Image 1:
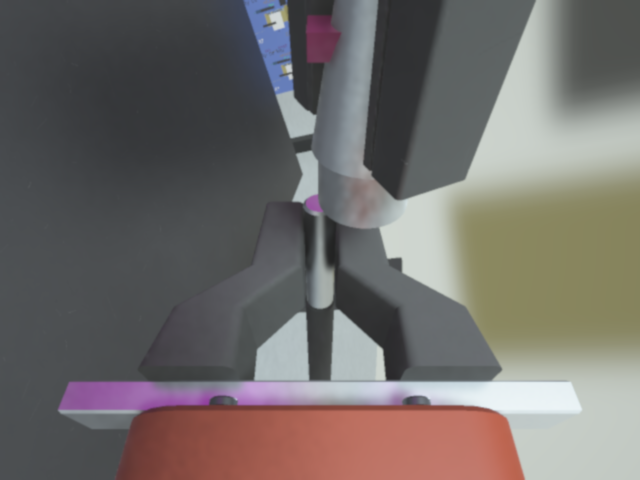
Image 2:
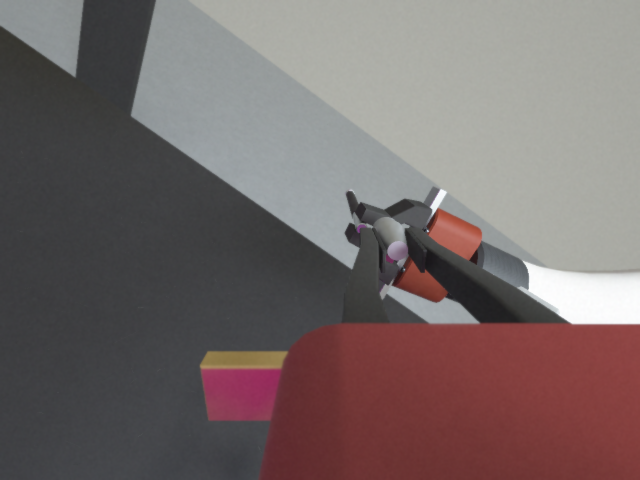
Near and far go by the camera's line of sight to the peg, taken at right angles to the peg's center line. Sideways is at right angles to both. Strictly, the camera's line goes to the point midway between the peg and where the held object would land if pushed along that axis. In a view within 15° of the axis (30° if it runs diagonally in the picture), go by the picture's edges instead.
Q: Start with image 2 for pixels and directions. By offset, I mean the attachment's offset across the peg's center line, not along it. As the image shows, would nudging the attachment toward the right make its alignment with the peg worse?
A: Yes
